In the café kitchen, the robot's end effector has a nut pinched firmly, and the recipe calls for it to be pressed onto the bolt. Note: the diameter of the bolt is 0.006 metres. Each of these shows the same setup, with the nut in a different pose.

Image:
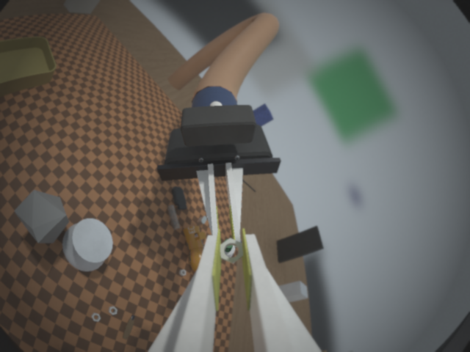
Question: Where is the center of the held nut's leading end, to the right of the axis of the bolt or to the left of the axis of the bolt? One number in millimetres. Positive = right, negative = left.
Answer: 1
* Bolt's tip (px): (228, 243)
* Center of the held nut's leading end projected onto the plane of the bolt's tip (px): (229, 256)

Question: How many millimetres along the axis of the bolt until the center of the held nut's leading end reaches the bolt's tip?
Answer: Can't tell exactly when looking along the axis: probably 19 to 31 mm. A look from the side would help.

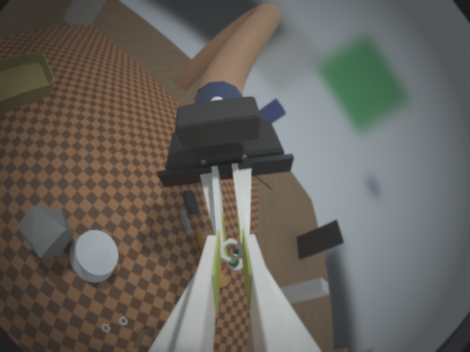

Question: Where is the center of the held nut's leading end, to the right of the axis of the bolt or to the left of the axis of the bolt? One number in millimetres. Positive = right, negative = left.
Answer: 0

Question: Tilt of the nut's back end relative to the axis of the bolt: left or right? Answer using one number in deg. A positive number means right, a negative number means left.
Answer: 4
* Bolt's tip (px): (232, 260)
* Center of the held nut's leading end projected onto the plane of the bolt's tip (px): (232, 254)

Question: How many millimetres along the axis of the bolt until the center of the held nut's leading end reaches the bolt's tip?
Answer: Can't tell exactly when looking along the axis: probably 6 to 17 mm. A look from the side would help.

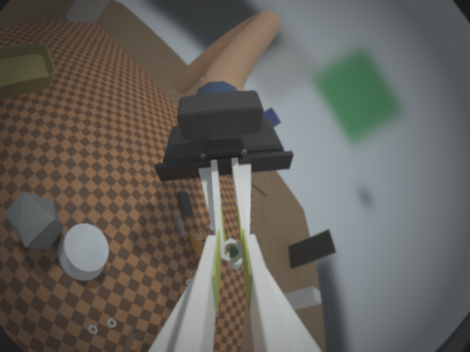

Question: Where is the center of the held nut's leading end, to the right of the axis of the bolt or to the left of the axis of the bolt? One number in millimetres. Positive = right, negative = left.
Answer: -2

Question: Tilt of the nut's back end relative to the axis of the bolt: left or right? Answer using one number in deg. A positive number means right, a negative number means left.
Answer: 1
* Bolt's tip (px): (235, 250)
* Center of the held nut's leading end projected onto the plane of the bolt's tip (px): (231, 252)

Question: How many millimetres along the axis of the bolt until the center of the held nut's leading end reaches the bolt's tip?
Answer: Can't tell exactly when looking along the axis: probably 0 to 9 mm. A look from the side would help.

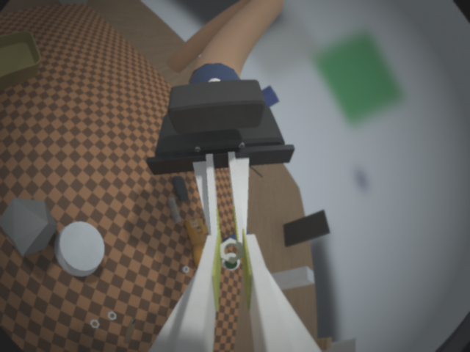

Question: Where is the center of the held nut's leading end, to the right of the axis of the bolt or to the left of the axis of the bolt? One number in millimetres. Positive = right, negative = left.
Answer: 0

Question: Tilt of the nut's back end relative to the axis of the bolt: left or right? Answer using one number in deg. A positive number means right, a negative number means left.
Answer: -1
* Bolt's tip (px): (231, 263)
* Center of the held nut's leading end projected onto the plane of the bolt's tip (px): (231, 252)

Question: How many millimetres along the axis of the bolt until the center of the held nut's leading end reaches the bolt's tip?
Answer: Can't tell exactly when looking along the axis: probably 0 to 8 mm. A look from the side would help.
